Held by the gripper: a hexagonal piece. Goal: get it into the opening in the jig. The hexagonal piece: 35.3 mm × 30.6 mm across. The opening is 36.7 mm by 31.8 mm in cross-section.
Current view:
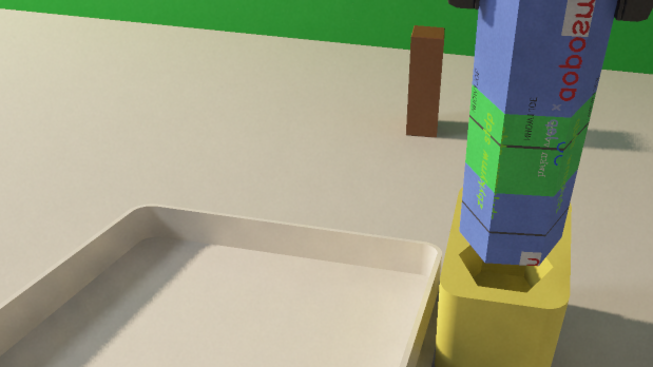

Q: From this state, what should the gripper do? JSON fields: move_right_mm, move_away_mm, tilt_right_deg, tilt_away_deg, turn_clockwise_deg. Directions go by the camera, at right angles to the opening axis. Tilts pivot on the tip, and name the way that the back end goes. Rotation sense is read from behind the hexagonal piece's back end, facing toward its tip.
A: {"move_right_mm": -0.2, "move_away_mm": 13.3, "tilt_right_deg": 0, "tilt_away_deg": 0, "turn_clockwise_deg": 6}
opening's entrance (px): [505, 260]
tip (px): [510, 234]
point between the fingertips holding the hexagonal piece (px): [546, 13]
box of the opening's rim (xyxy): [460, 232, 550, 291]
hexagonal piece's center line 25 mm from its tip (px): [520, 173]
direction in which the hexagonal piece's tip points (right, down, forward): [-0.03, 0.69, 0.72]
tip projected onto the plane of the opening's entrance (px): [502, 284]
